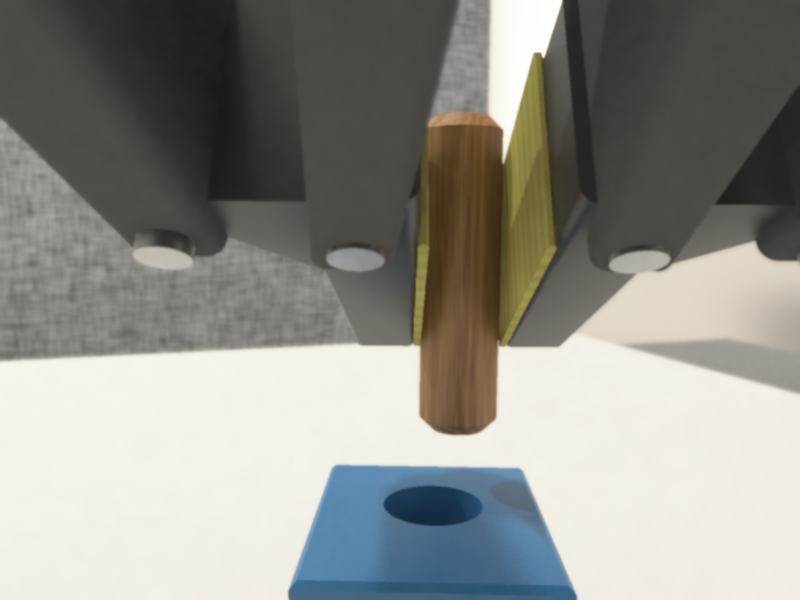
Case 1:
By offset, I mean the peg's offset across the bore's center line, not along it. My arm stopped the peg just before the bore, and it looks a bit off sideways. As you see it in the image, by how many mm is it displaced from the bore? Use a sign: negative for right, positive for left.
-2.9 mm
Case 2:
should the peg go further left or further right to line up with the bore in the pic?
further left
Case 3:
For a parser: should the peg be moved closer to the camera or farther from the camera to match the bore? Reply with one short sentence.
It should be moved closer to the camera.
